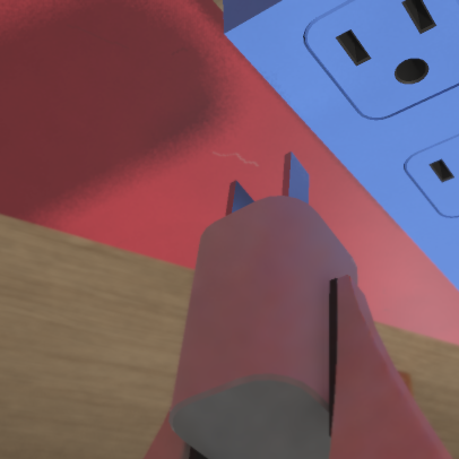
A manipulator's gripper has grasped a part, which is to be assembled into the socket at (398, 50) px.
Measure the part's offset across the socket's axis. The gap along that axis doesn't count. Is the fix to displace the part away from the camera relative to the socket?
No

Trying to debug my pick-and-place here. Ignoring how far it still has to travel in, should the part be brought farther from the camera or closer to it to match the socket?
Closer

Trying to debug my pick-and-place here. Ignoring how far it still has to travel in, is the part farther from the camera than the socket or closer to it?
Farther

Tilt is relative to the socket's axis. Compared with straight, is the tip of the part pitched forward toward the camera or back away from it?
The tip is pitched back away from the camera.

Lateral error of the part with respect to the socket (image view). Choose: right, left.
Left

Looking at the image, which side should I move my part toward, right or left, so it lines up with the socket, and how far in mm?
Right, 24.6 mm

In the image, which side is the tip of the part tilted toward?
Right
